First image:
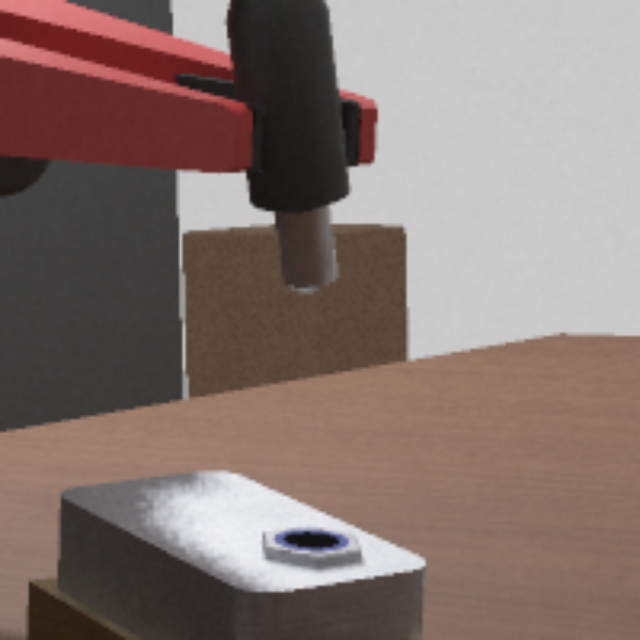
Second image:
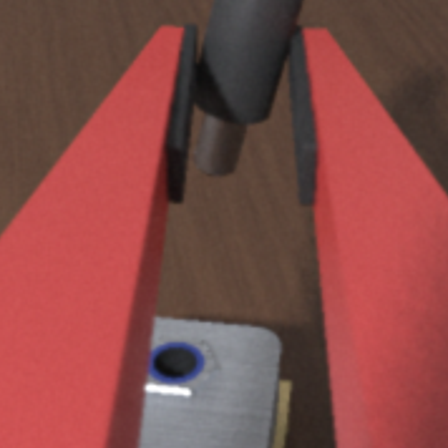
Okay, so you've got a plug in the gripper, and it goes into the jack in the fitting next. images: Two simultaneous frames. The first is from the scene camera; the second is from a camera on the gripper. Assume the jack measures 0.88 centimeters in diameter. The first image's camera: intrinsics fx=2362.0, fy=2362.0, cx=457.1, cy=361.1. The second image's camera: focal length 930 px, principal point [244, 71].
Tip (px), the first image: [311, 285]
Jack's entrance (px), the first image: [311, 540]
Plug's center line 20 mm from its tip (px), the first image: [295, 156]
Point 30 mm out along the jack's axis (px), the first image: [322, 352]
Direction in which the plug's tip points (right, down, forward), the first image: [0.10, 0.93, 0.36]
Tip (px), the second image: [213, 168]
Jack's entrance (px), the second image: [175, 362]
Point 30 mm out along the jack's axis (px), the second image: [172, 237]
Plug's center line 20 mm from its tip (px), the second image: [238, 73]
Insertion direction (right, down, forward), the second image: [-0.01, 0.90, 0.43]
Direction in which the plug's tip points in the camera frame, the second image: [-0.24, 0.88, 0.42]
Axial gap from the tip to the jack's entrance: 41.8 mm
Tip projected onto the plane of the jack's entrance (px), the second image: [213, 344]
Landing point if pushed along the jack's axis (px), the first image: [297, 556]
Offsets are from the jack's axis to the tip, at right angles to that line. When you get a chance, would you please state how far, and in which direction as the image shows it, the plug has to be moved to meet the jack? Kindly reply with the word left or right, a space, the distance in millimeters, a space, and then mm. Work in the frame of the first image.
right 2.1 mm
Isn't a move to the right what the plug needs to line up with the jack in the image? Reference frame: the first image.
Yes
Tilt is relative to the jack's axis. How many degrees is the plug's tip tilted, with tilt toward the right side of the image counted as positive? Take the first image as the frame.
10°
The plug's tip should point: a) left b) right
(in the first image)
a
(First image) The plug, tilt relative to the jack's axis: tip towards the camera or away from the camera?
Away
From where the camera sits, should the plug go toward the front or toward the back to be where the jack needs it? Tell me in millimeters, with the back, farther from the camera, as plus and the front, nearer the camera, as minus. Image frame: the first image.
+8.8 mm
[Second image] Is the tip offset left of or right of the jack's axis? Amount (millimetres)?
7.8 mm right
